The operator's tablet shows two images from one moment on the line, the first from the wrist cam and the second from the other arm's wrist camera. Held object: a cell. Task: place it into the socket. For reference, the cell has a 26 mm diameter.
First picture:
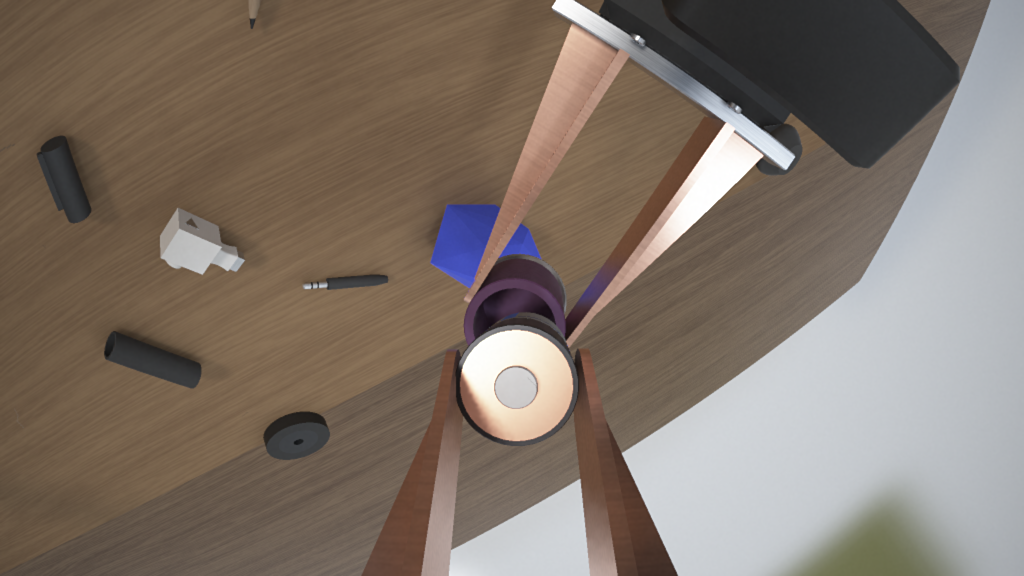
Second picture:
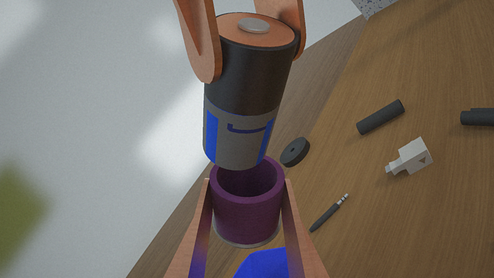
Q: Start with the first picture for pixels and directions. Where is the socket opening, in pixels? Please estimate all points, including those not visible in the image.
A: (514, 328)

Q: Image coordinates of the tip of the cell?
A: (524, 355)

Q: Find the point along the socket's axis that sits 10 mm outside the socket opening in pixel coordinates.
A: (512, 339)

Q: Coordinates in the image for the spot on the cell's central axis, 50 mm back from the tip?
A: (516, 386)

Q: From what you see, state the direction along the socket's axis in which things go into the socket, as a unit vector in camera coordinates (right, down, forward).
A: [0.06, -0.26, 0.96]

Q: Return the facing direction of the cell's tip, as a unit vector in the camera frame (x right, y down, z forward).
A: [0.06, 0.00, 1.00]

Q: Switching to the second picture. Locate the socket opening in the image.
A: (247, 174)

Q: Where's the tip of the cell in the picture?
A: (234, 144)

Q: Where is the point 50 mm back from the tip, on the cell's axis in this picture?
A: (253, 27)

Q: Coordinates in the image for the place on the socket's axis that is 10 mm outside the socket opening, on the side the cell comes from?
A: (247, 156)

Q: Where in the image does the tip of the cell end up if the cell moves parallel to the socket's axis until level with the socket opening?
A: (235, 173)

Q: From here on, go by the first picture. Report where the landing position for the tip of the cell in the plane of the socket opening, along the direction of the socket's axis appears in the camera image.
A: (526, 337)

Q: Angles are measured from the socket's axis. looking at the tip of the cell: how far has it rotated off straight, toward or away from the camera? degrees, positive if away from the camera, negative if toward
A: +14°

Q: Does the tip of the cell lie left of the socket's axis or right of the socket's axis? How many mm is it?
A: Right, 4.3 mm

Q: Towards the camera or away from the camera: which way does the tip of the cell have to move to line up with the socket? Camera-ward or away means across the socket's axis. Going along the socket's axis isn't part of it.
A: Towards

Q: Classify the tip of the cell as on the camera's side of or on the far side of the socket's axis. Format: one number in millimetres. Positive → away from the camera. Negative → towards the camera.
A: 2.6
